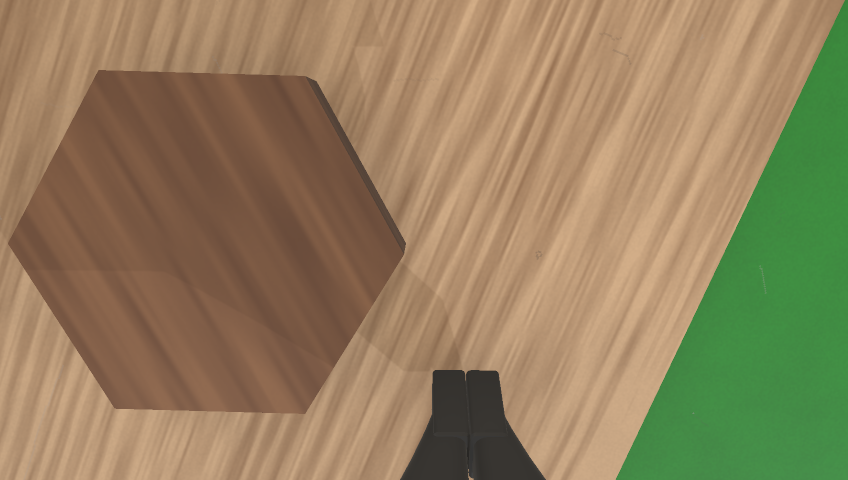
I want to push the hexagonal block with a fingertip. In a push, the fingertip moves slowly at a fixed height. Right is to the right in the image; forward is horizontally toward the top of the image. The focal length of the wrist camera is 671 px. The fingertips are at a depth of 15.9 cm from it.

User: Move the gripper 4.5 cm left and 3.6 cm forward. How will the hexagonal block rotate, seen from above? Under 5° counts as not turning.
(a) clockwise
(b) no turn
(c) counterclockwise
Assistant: c

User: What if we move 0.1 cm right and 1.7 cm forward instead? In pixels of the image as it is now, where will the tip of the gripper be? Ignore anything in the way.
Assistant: [470, 321]

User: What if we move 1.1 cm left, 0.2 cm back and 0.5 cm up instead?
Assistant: [418, 407]

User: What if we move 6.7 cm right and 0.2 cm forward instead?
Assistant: [748, 384]

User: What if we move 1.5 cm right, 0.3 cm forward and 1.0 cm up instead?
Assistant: [537, 397]
